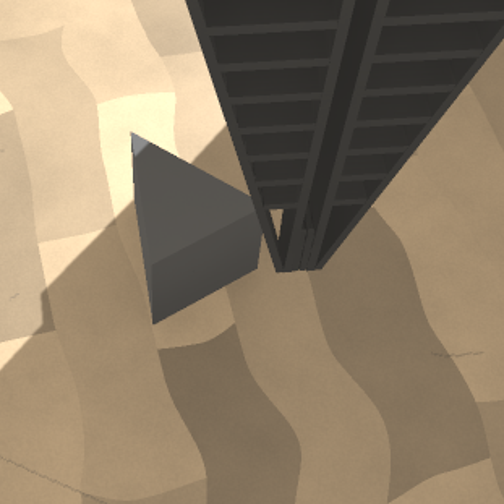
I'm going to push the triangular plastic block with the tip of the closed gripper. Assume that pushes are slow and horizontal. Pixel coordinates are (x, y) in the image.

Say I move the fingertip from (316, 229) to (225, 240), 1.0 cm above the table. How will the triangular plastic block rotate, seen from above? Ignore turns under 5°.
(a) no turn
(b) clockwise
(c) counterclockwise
b
